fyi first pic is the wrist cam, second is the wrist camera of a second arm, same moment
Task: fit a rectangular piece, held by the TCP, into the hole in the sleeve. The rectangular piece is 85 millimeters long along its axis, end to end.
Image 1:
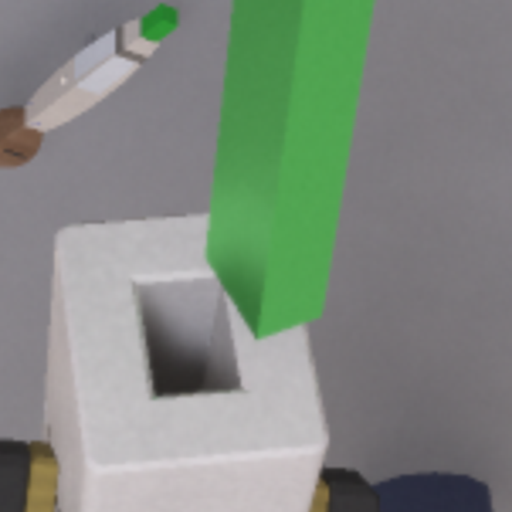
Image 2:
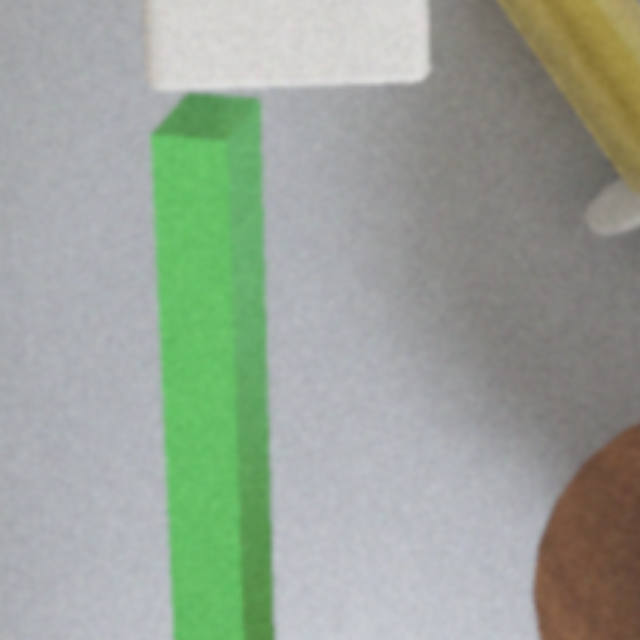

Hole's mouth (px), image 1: x=189, y=332
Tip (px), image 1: x=262, y=286
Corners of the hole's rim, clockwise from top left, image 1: x=137, y=280, x=222, y=273, x=242, y=385, x=154, y=393
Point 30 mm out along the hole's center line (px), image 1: x=229, y=87
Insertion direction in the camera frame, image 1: [-0.05, 0.64, 0.77]
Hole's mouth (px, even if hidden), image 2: x=281, y=54
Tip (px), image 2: x=206, y=115
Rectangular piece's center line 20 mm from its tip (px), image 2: x=216, y=390
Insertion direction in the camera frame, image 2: [-0.05, -0.99, -0.15]
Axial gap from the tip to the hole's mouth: 4.1 mm
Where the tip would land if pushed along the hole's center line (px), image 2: x=204, y=54
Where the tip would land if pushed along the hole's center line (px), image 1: x=256, y=315
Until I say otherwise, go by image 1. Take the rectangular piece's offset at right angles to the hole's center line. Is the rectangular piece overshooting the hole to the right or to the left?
right
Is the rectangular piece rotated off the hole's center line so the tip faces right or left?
Right
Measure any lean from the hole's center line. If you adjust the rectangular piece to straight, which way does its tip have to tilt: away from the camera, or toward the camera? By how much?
Away from the camera, 8.2 degrees
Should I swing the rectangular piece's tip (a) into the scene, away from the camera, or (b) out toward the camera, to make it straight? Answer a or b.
a
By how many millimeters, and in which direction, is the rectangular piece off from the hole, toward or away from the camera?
2.3 mm away from the camera
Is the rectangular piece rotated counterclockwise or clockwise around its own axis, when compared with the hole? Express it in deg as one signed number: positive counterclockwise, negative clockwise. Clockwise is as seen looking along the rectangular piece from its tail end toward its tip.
17.5
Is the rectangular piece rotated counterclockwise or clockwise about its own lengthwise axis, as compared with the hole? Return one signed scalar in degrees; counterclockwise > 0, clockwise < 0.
17.5
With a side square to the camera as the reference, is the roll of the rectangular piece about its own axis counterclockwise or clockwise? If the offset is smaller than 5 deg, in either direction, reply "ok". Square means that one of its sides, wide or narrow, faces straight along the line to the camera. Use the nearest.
Counterclockwise
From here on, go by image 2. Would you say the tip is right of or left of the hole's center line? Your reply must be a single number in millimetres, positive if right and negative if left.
-4.9
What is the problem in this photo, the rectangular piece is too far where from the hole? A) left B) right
A
